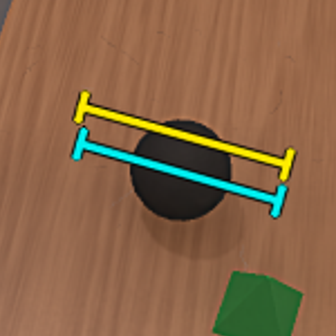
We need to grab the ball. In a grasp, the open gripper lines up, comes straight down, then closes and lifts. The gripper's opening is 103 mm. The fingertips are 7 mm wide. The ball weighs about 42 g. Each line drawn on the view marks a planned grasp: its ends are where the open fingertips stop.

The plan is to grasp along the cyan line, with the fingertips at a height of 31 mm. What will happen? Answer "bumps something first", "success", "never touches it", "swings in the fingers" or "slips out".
success
